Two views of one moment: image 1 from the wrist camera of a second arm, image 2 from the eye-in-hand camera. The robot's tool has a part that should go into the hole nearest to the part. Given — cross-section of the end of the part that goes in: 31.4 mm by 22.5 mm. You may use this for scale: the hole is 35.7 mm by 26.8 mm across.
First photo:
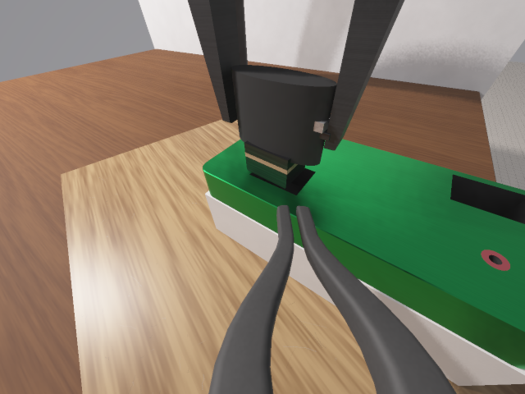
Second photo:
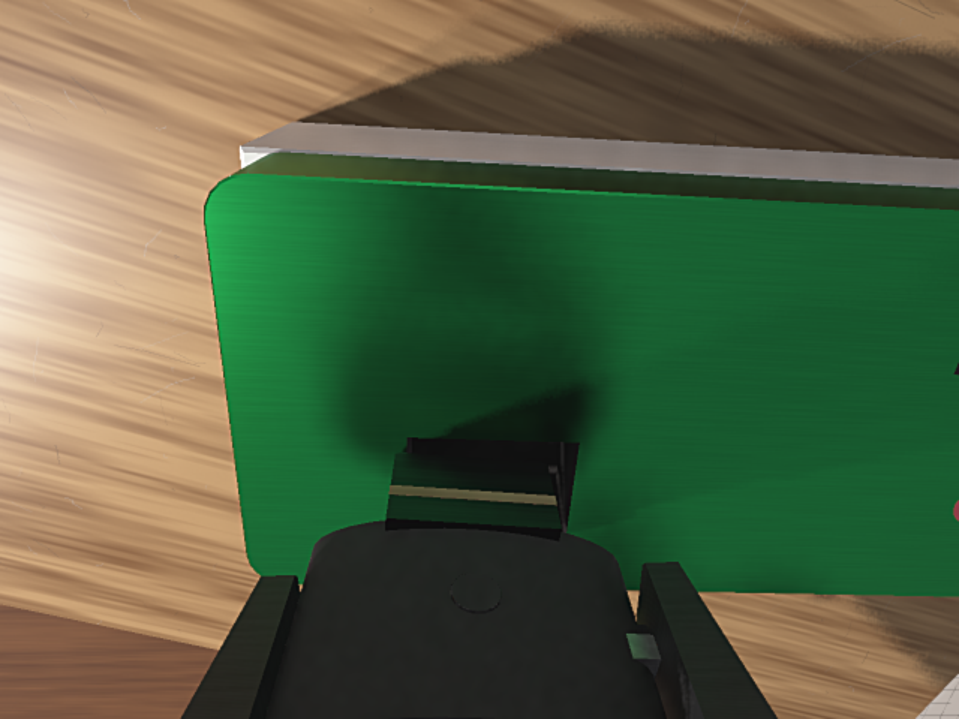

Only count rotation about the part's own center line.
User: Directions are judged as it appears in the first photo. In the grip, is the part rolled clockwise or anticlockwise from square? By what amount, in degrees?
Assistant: clockwise, 7 degrees
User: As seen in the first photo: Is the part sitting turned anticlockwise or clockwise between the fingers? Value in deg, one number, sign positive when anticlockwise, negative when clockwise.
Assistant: -7
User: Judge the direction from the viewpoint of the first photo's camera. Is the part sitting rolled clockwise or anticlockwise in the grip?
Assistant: clockwise
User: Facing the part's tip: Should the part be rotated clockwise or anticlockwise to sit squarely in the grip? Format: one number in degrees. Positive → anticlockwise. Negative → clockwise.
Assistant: -7
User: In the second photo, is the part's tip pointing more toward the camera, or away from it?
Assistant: away
